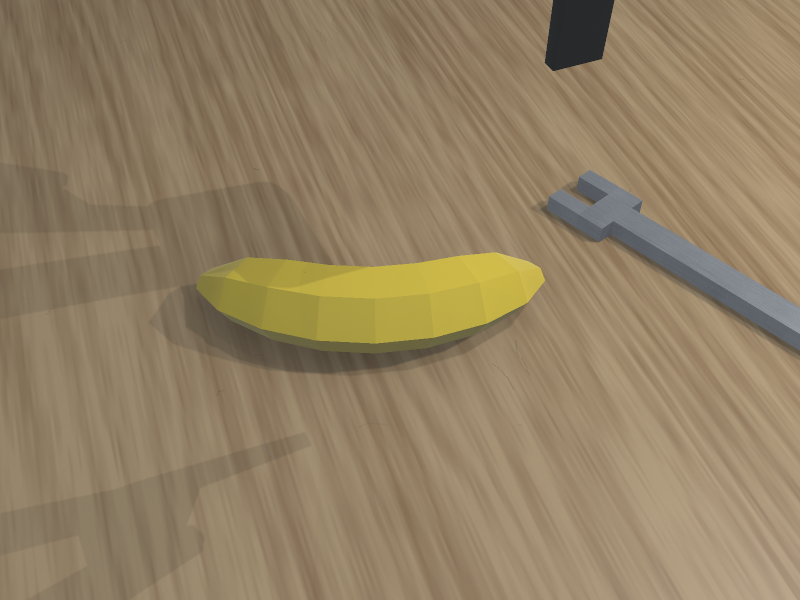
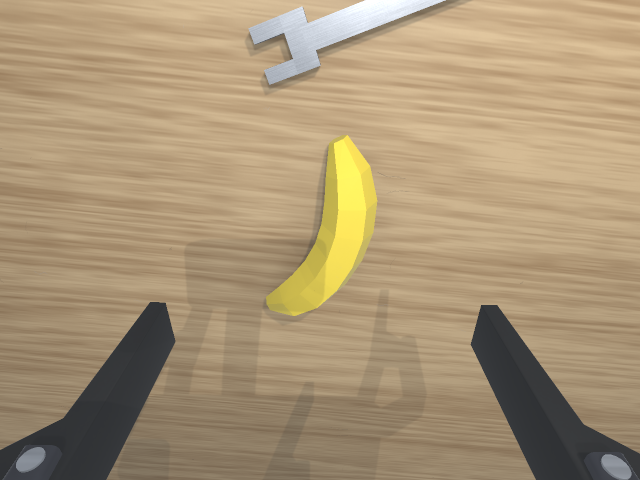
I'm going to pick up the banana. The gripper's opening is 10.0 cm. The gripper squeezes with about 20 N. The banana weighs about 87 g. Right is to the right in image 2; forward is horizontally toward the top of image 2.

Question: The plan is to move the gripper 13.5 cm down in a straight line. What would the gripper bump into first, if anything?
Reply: Nothing
